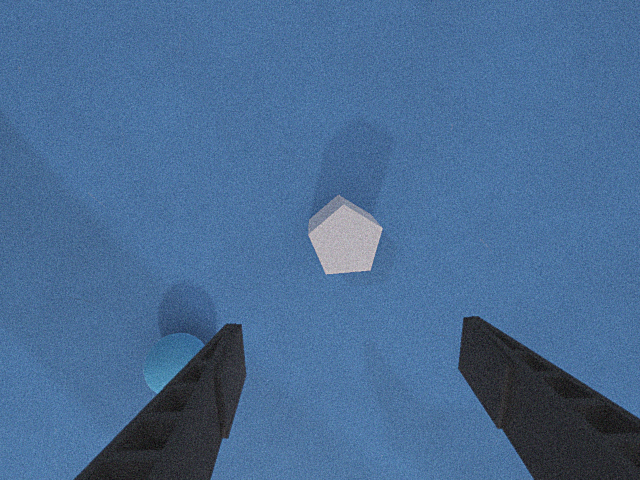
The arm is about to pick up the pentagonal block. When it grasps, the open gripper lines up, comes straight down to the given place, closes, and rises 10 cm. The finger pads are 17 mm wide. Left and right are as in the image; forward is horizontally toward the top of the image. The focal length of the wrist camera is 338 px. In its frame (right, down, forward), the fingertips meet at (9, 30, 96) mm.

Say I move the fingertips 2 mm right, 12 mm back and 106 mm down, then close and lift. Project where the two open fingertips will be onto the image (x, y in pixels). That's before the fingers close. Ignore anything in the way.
(284, 264) and (386, 261)

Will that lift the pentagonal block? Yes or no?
Yes

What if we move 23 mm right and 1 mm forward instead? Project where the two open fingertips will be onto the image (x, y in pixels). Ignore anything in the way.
(327, 345) and (542, 339)

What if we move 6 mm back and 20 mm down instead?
(255, 332) and (432, 326)

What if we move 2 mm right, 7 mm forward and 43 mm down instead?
(270, 271) and (422, 267)

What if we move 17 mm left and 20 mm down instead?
(206, 315) and (386, 310)

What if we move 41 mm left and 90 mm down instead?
(199, 253) and (313, 250)

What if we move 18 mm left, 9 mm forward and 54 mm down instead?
(225, 257) and (368, 254)
